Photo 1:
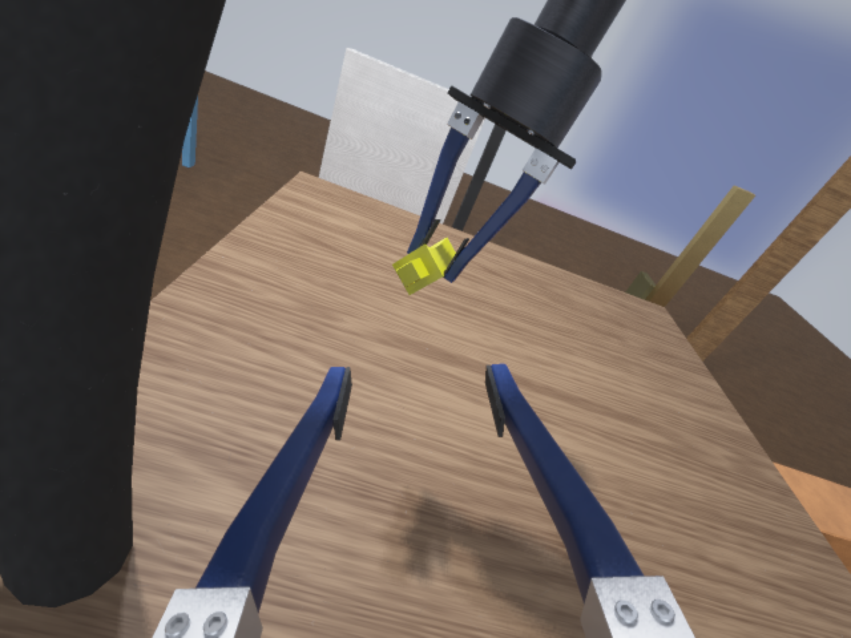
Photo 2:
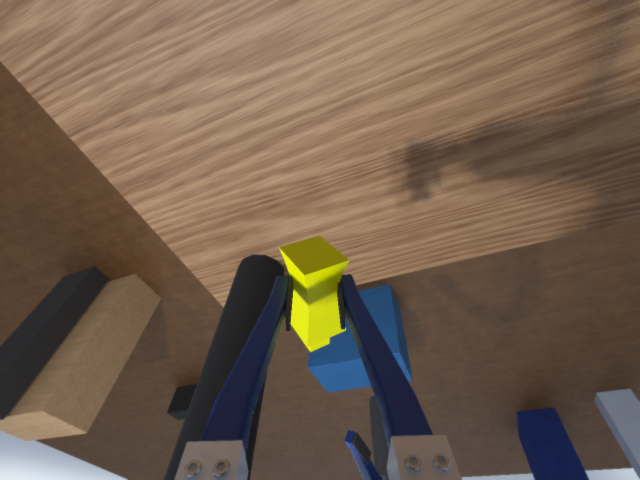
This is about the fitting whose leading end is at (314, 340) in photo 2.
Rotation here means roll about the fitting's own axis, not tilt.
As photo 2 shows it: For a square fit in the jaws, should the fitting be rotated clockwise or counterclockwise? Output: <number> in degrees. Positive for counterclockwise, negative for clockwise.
-28.5
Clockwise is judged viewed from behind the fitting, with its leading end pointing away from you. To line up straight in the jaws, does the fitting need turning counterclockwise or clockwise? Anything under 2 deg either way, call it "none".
clockwise
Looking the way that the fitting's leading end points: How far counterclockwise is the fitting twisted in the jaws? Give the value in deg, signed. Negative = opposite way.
+28.5
